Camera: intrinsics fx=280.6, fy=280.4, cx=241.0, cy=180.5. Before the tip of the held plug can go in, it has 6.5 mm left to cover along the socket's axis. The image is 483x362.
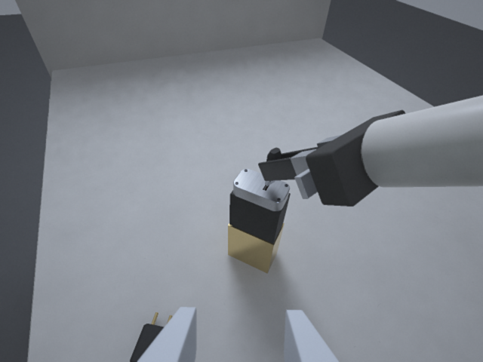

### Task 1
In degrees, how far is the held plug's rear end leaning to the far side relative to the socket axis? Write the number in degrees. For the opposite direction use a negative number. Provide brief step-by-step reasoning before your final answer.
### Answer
If it were straight, the held plug would be seen about 45° from end-on
It's seen about 45° from end-on
Its rear end leans 45 - 45 = 0°
=> 0
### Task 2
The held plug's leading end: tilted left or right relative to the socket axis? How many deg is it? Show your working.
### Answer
Leading end at (269, 183)
30 mm back along its center line: (273, 163)
If it were straight, that would be at (273, 163)
The difference has a component of 0.0 px right
At about 0.94 px/mm, that's 0.0 / 0.94 = 0.0 mm
Its rear end leans asin(0.0 / 30) = 0° that way
=> 0 deg
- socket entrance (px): (266, 186)
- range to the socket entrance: 32.7 cm
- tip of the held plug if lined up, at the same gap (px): (266, 183)
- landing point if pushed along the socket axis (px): (269, 186)
